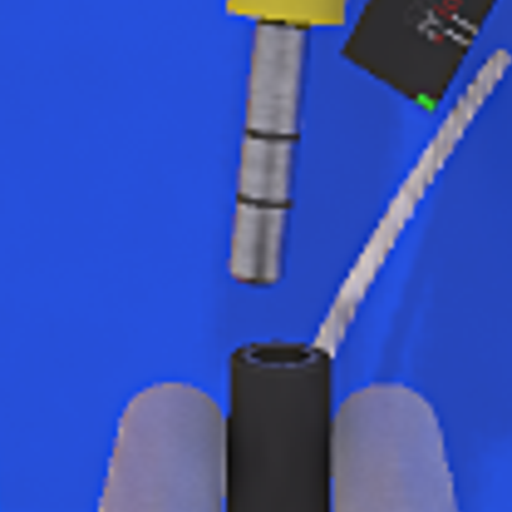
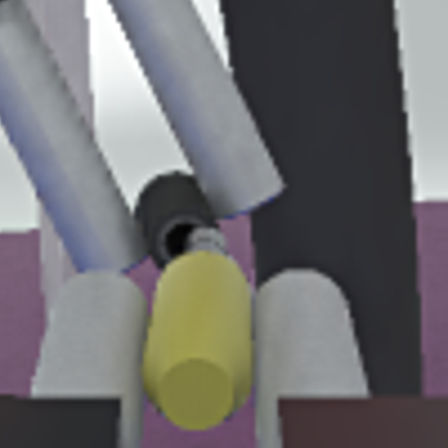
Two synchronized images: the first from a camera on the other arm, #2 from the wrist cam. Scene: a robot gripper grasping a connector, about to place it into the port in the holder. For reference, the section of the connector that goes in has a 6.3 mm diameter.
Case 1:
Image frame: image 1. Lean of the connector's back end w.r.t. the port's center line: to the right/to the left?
right
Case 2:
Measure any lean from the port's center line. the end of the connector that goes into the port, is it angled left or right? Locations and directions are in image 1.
left
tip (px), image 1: [255, 281]
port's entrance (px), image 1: [280, 355]
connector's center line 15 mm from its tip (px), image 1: [270, 150]
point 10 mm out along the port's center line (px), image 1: [282, 270]
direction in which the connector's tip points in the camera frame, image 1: [-0.10, 0.94, 0.33]
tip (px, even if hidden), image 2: [206, 245]
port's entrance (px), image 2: [185, 243]
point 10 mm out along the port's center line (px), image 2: [188, 254]
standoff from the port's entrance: 8.6 mm
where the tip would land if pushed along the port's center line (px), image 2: [202, 236]
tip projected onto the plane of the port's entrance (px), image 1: [254, 354]
